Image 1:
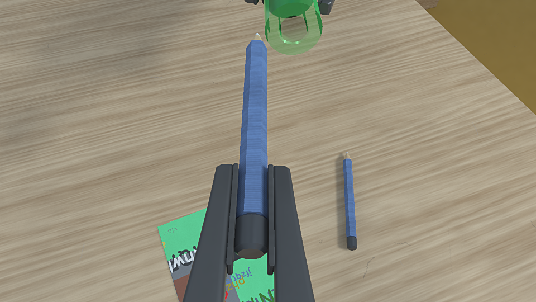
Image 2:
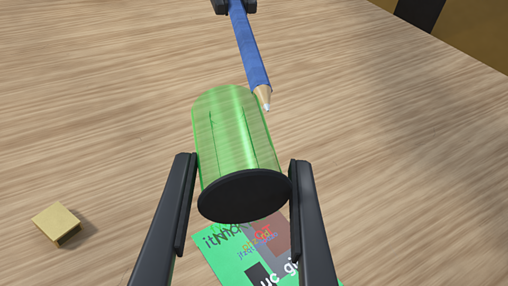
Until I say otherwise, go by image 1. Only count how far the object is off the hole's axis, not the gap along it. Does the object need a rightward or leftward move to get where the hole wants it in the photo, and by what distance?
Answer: Rightward, 14.8 mm
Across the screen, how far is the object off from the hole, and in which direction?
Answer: 14.8 mm to the left
